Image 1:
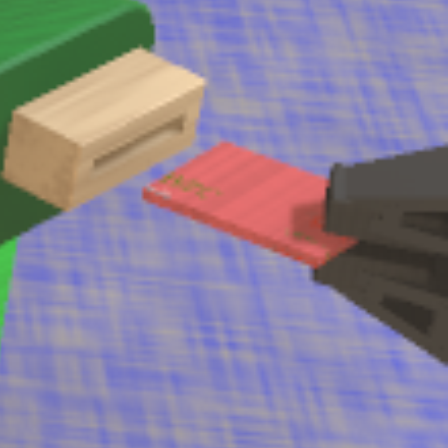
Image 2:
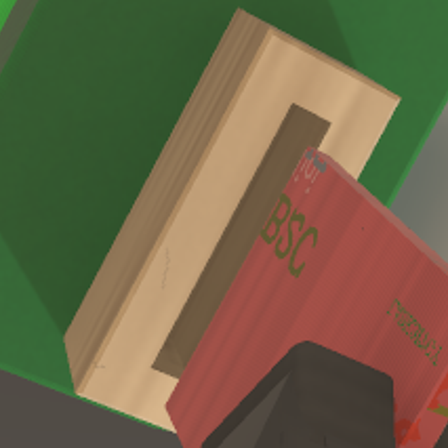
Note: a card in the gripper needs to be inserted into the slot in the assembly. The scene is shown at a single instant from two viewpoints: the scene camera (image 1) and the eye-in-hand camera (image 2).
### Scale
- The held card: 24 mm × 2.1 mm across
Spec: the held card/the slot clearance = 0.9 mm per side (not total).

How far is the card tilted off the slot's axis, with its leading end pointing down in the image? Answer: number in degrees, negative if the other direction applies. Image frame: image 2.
-4

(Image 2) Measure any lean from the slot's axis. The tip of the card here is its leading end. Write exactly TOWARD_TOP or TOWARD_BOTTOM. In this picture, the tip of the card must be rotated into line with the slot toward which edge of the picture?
TOWARD_BOTTOM

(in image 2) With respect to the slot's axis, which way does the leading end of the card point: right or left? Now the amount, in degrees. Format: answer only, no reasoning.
4° left

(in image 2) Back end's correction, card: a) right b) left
b

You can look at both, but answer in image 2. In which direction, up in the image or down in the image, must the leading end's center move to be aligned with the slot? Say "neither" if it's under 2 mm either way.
neither

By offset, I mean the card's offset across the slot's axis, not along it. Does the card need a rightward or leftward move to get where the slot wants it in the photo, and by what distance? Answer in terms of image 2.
Rightward, 1.3 mm

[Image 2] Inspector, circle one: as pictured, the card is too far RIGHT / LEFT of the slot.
Left
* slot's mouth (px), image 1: (138, 145)
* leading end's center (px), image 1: (182, 169)
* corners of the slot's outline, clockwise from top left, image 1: (94, 160), (186, 111), (182, 131), (90, 180)
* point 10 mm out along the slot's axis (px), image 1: (189, 171)
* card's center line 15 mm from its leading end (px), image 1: (262, 200)
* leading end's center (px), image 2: (246, 281)
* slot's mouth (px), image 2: (241, 245)
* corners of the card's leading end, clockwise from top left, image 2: (307, 144), (329, 155), (186, 413), (163, 405)
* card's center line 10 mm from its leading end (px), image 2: (282, 333)
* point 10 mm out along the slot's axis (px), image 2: (266, 282)
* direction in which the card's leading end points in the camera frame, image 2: [-0.36, -0.30, 0.88]
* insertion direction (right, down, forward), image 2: [-0.30, -0.23, 0.93]
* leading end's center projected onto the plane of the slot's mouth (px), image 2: (226, 250)
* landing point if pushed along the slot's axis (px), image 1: (141, 148)
